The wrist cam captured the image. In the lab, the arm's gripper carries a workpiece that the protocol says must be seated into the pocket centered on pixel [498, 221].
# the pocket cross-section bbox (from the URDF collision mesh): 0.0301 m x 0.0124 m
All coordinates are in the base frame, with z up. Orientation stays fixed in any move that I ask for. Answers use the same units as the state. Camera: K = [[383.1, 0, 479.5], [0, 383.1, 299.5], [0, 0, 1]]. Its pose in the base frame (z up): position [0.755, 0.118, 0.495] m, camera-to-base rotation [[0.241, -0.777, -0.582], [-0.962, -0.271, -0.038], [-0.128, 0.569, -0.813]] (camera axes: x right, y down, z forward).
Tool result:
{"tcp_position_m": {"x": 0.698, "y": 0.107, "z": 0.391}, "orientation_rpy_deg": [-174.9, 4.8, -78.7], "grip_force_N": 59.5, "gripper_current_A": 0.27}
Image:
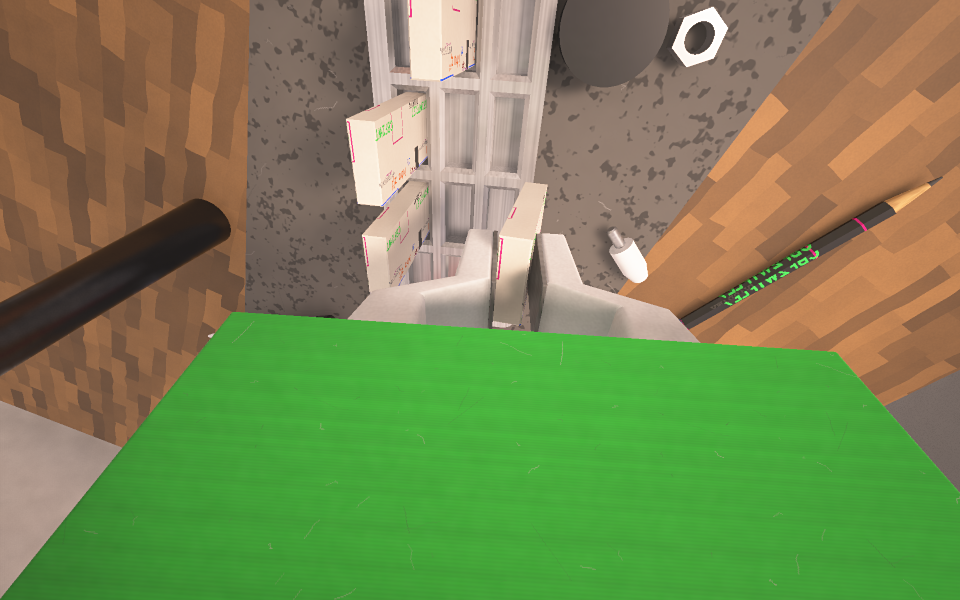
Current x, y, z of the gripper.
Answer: {"x": 0.698, "y": 0.107, "z": 0.391}
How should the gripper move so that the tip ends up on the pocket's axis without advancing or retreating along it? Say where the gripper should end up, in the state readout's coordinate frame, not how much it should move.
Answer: {"x": 0.682, "y": 0.119, "z": 0.391}
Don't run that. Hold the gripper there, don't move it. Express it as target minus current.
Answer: {"x": 0.000, "y": 0.000, "z": 0.000}
